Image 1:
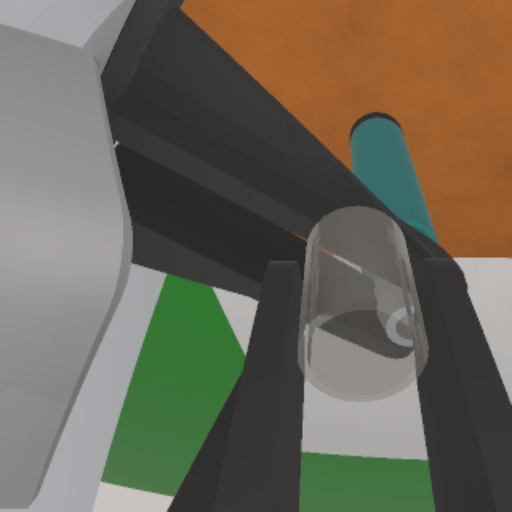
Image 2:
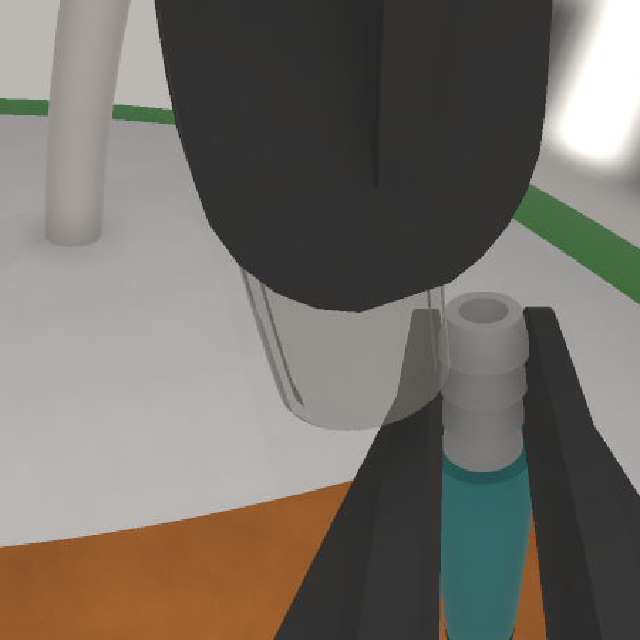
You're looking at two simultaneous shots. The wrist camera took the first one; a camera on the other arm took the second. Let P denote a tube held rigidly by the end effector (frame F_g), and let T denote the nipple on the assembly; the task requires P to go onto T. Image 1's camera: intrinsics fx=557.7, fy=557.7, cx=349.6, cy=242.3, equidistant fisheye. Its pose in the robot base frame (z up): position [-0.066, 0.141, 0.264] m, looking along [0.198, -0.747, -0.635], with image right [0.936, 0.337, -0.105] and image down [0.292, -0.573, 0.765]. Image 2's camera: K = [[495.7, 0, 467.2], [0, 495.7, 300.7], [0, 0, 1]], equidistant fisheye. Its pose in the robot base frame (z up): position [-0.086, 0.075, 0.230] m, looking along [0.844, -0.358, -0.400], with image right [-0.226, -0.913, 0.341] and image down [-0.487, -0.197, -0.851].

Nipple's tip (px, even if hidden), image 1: (412, 326)
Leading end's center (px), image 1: (356, 250)
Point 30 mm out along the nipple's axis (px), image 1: (431, 432)
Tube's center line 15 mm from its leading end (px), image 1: (359, 296)
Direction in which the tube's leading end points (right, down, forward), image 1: [-0.02, -0.47, 0.88]
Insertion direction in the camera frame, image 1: [-0.02, -0.51, 0.86]
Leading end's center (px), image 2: (363, 369)
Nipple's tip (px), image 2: (483, 310)
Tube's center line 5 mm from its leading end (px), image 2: (354, 329)
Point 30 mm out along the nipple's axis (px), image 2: (483, 104)
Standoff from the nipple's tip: 7.5 mm
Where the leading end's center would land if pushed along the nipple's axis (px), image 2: (372, 421)
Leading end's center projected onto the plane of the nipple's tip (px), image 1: (355, 230)
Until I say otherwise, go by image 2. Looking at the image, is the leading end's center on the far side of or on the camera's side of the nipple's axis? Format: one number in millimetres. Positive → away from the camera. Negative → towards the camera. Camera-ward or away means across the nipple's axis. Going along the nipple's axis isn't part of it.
-22.5
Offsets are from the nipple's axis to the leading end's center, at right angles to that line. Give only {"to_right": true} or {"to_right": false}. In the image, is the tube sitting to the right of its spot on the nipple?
{"to_right": false}
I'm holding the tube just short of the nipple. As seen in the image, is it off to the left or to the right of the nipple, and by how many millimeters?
To the left, 15.1 mm
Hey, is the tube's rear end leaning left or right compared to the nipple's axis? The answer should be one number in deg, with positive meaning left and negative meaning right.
2
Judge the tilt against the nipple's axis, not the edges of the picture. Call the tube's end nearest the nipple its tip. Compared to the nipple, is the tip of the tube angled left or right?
Right.
